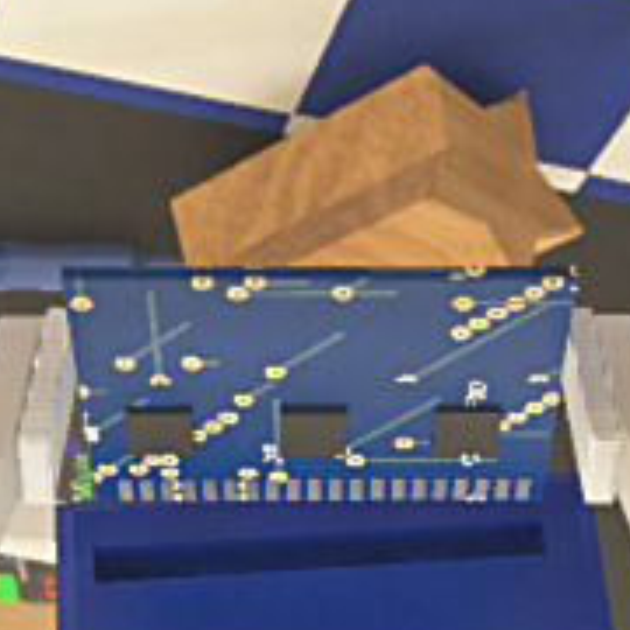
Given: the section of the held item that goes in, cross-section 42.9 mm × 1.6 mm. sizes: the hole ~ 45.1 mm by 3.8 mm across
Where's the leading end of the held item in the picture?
(320, 494)

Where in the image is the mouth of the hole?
(320, 550)

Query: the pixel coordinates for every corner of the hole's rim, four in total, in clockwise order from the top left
(92, 548), (542, 519), (547, 553), (93, 583)

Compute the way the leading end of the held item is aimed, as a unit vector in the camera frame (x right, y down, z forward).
[-0.02, 0.58, 0.81]

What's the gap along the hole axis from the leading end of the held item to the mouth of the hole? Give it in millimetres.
8.0 mm

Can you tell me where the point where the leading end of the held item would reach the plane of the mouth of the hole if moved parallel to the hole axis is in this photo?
(318, 529)

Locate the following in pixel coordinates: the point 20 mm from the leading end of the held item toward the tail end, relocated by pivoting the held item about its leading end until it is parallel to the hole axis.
(324, 394)

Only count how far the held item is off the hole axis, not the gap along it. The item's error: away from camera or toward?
Away from the camera.

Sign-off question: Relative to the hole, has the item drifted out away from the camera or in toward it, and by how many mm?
Out away from the camera, 2.3 mm

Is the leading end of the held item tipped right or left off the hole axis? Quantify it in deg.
1° right

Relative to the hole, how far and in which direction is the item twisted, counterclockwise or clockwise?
It's twisted 4° clockwise.

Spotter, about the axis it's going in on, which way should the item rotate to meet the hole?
Counterclockwise

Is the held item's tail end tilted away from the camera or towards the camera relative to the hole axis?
away

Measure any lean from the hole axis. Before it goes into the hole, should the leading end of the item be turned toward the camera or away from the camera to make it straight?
away
